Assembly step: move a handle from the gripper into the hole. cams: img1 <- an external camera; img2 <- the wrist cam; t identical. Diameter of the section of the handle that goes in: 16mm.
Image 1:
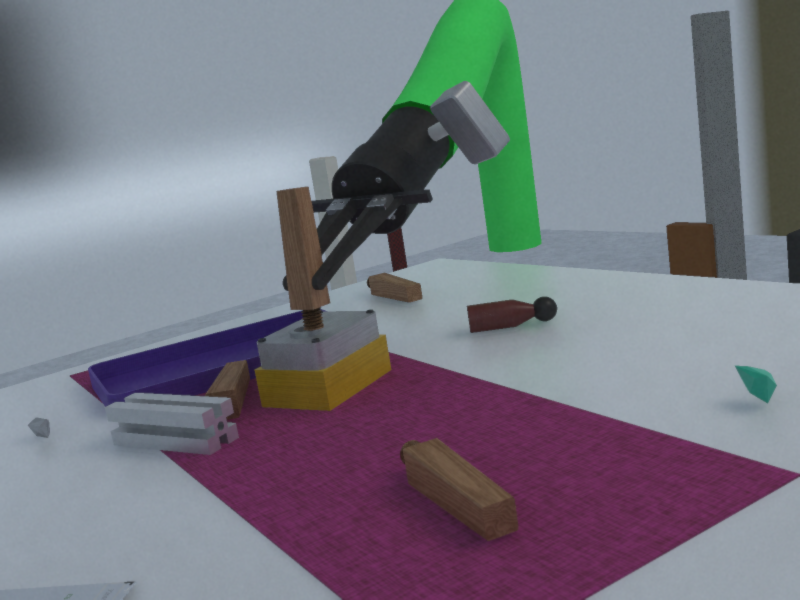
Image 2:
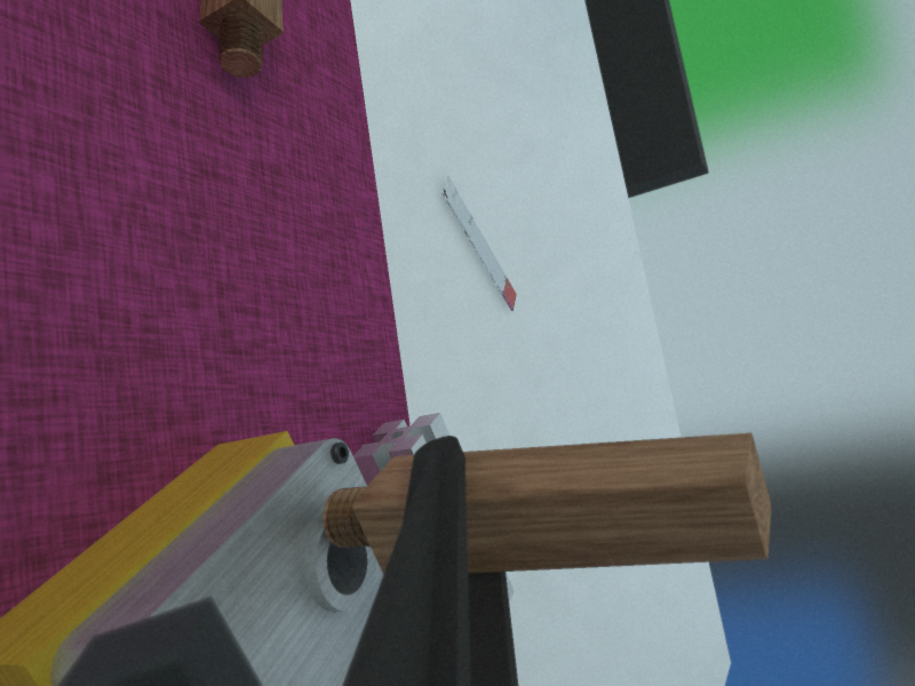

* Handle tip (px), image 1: [314, 328]
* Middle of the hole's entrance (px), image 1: [304, 328]
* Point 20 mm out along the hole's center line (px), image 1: [300, 303]
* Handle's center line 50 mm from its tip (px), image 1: [304, 263]
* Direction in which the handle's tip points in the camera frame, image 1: [0.13, 0.98, 0.16]
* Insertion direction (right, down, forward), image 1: [0.15, 0.96, 0.22]
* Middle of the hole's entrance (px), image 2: [347, 561]
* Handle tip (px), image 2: [341, 517]
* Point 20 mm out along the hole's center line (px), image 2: [408, 556]
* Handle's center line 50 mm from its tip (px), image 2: [503, 508]
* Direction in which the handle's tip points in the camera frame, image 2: [-0.84, 0.17, 0.51]
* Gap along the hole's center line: 1.3 mm
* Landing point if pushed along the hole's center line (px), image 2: [337, 518]
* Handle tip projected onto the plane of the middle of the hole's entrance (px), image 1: [314, 330]
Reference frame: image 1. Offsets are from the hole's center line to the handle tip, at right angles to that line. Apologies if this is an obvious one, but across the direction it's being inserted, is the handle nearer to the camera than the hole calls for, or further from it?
nearer
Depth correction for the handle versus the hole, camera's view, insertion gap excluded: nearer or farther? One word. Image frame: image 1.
farther
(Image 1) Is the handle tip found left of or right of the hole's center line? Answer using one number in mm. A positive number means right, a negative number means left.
6.8
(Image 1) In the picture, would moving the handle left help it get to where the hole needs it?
Yes
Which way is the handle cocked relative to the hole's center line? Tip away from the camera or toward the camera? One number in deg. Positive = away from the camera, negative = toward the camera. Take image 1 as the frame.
-3
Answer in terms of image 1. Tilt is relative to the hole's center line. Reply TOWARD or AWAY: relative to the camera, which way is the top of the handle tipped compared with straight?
AWAY
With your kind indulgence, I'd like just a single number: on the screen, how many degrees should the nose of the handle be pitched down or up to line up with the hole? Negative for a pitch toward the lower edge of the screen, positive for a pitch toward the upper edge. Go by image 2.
-2°
